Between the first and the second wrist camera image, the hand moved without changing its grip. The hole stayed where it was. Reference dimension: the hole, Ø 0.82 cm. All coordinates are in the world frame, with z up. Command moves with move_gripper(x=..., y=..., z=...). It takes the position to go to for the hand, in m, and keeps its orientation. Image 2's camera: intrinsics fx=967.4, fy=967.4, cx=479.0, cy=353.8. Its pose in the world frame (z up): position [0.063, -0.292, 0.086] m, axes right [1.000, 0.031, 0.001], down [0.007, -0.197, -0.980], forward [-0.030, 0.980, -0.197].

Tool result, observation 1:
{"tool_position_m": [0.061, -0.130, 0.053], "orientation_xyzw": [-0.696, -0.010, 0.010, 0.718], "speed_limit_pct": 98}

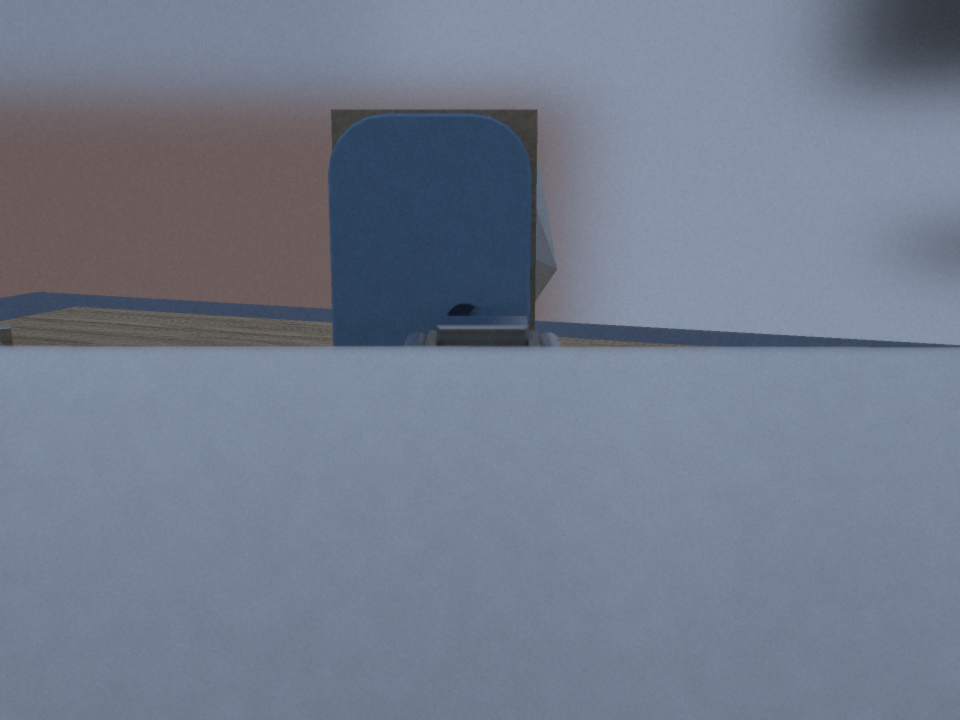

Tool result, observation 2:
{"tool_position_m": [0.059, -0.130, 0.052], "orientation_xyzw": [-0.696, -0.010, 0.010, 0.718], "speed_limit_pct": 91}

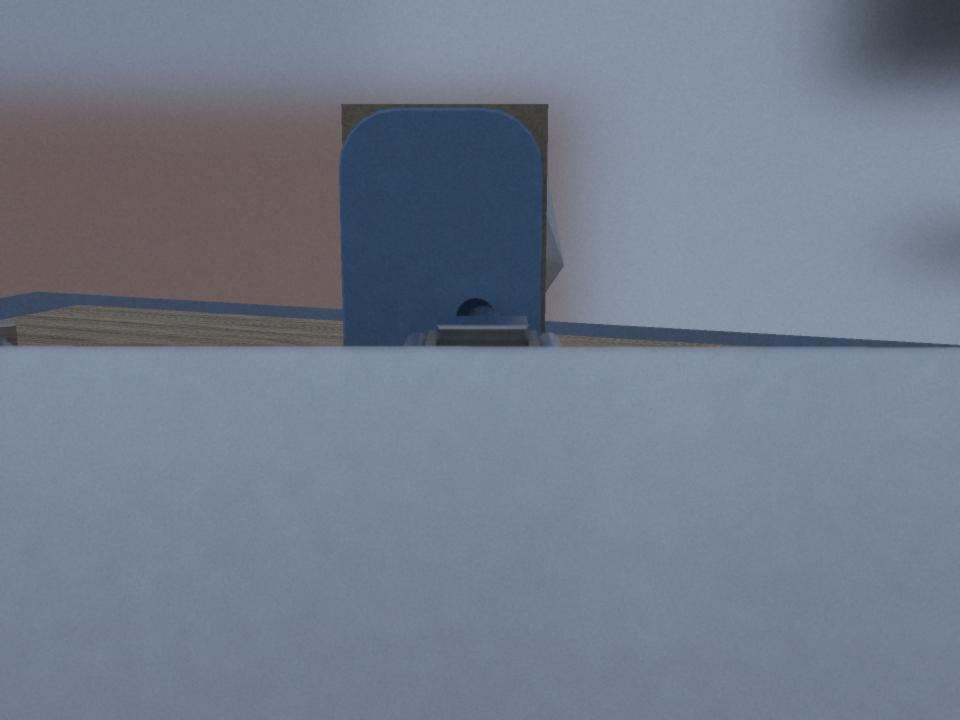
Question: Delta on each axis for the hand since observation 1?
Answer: [-0.002, 0.000, -0.001]
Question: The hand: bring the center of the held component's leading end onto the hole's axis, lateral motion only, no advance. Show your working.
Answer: Now at [0.059, -0.130, 0.052]
Move by [-0.002, 0.000, 0.000]
x: 0.059 - 0.002 = 0.057
y: -0.130 + 0.000 = -0.130
z: 0.052 + 0.000 = 0.052
Answer: move_gripper(x=0.057, y=-0.130, z=0.052)
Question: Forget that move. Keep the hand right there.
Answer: move_gripper(x=0.059, y=-0.130, z=0.052)
